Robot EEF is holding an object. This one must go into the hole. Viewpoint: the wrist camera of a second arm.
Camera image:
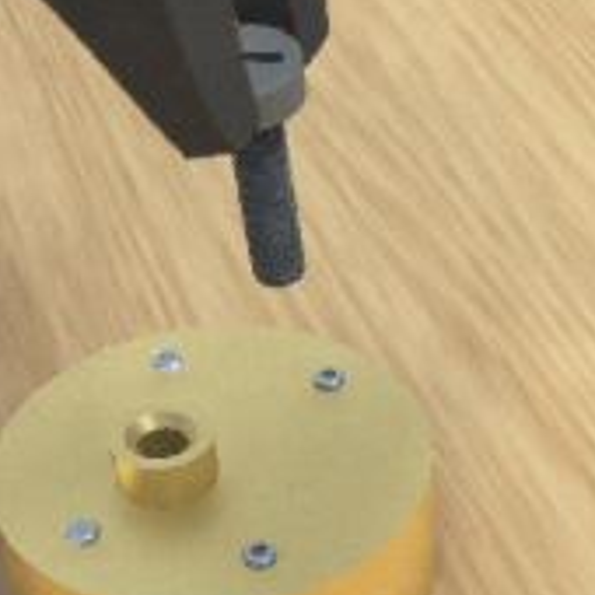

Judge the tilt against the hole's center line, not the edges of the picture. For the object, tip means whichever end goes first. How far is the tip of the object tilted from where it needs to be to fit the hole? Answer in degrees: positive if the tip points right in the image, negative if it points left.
+4°

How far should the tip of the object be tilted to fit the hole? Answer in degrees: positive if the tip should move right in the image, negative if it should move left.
-4°

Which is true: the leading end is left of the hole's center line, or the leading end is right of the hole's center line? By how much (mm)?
Right, 16.0 mm

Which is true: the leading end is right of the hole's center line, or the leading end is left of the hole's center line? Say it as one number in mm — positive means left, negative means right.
-16.0

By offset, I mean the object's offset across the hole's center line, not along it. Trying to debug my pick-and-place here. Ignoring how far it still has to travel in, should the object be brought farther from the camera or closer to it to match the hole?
Farther

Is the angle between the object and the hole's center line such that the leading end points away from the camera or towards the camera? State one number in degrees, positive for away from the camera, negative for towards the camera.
+8

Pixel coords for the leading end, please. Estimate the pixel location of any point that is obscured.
(279, 271)

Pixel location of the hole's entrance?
(161, 434)

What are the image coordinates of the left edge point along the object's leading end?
(253, 275)

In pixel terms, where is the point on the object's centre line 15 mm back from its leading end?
(261, 160)

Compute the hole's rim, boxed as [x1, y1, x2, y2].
[135, 418, 186, 451]

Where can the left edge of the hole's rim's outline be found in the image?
(135, 437)

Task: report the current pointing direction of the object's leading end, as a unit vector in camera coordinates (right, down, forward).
[0.08, 0.58, 0.81]

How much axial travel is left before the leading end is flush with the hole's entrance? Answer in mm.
28.0 mm

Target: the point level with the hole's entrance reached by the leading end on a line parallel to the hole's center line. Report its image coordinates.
(297, 467)

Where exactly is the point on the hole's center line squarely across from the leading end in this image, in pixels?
(130, 240)
